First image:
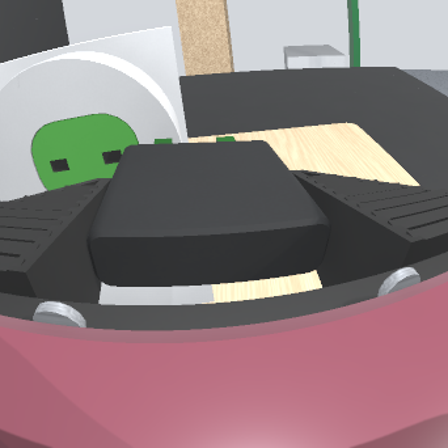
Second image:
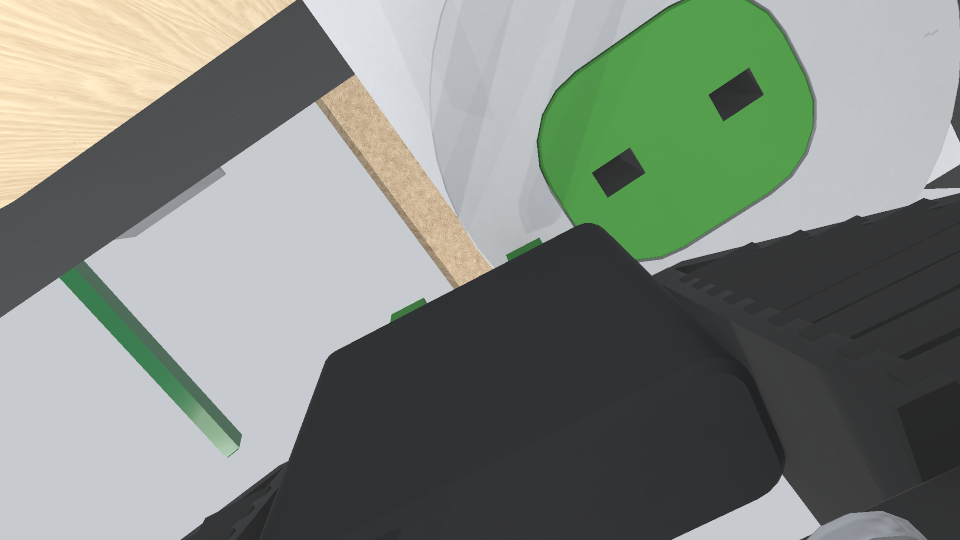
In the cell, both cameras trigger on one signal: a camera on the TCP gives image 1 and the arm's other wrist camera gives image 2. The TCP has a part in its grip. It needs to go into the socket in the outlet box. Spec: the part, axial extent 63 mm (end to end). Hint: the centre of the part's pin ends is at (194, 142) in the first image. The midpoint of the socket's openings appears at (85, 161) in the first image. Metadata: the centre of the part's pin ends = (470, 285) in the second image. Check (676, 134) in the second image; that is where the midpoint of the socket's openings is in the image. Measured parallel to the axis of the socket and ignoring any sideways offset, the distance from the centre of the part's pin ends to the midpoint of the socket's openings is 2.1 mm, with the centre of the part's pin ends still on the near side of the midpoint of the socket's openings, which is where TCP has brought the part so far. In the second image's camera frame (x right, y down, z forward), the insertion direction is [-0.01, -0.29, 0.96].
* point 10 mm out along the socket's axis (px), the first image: (79, 173)
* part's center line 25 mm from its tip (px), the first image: (199, 171)
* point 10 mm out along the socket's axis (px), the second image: (696, 140)
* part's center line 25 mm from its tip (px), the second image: (479, 346)
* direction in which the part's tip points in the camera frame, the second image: [-0.08, -0.31, 0.95]
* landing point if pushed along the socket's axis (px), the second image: (470, 281)
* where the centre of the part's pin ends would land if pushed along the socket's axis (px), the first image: (193, 140)
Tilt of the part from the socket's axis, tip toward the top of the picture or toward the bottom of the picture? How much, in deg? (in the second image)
up, 1°
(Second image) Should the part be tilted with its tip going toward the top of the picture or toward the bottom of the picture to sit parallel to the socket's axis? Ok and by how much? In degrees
down, 1°
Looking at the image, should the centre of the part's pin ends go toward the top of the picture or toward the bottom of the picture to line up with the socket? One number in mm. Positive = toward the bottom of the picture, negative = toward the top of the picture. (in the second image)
-25
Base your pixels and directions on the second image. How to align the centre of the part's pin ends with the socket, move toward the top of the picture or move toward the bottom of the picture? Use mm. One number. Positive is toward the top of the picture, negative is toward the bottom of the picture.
25
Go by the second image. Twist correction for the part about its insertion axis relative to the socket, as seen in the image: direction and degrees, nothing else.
counterclockwise 7°
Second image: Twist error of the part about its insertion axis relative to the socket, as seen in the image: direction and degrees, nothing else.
clockwise 7°
